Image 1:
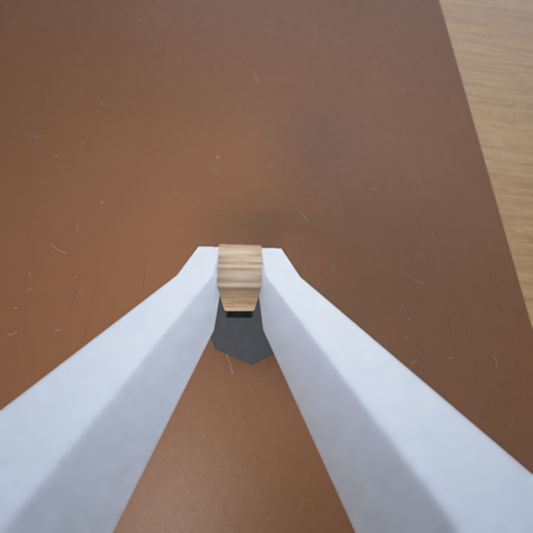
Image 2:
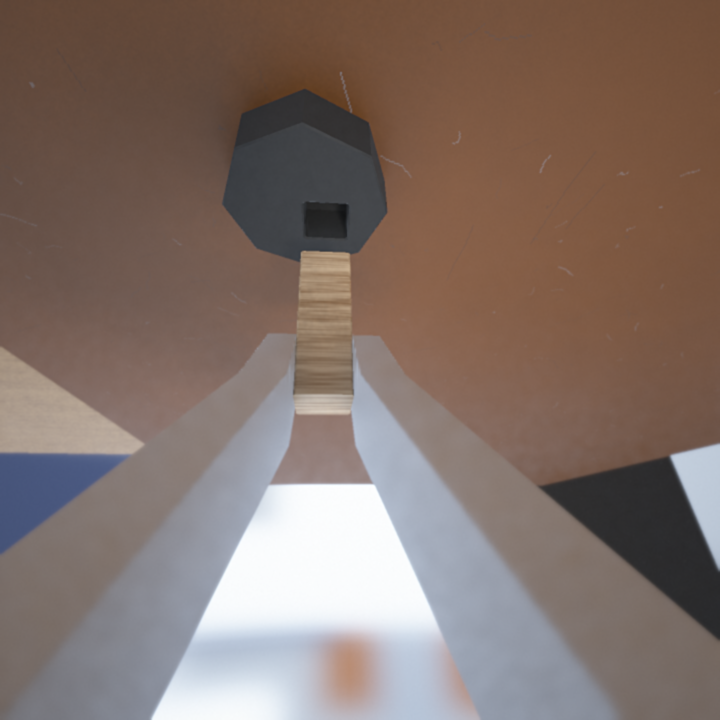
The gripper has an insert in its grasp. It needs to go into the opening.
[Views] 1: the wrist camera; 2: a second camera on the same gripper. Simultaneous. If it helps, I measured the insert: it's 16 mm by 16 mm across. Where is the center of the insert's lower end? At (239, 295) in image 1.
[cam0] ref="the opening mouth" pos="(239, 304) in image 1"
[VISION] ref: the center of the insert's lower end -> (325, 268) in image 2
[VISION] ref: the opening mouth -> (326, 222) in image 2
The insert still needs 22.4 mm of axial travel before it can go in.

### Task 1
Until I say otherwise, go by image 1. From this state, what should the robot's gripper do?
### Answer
It's lined up and straight, so push it straight in.
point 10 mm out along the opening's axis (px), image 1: (239, 300)
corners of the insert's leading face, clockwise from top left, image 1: (225, 281), (254, 281), (254, 310), (224, 310)
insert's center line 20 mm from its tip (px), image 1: (239, 286)
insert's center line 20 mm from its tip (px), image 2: (324, 317)
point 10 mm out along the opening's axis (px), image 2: (325, 242)
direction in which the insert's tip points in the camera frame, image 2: [-0.02, -0.89, 0.46]
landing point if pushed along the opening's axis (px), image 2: (326, 222)
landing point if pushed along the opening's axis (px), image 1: (239, 303)
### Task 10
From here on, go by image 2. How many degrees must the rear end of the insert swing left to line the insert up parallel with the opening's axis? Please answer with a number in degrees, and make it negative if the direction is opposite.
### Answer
0
